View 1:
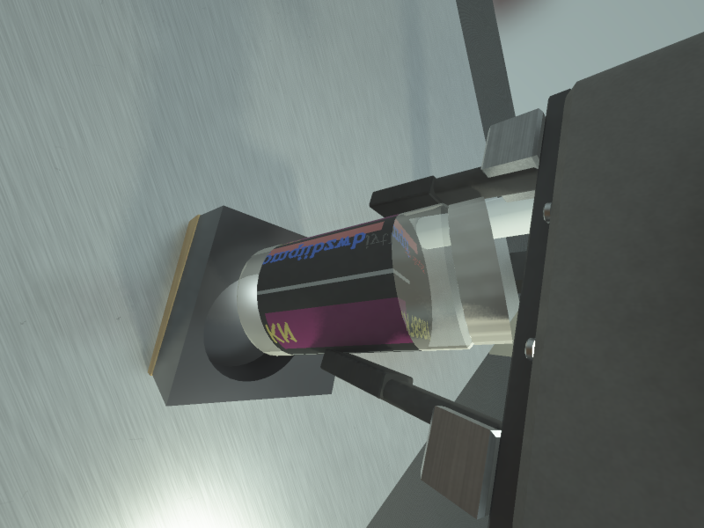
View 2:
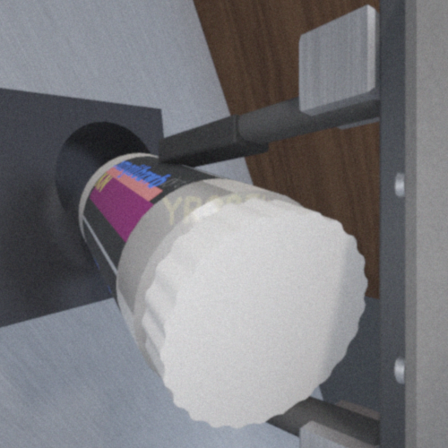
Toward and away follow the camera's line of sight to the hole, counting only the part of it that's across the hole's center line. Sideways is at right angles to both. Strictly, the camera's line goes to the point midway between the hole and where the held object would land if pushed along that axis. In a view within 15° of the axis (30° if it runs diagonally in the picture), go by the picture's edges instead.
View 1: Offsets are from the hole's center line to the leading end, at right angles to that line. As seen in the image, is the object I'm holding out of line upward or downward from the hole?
upward
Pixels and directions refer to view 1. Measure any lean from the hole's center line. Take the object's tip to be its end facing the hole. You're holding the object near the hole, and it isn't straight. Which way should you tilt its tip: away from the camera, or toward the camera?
away
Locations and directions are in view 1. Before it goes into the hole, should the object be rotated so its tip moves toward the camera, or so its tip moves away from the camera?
It should be rotated so its tip moves away from the camera.
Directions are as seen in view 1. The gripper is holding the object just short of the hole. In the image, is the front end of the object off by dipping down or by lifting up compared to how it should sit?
down
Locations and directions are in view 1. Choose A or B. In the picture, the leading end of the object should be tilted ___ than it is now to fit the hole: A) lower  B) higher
B
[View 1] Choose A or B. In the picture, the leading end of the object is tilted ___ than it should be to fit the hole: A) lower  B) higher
A
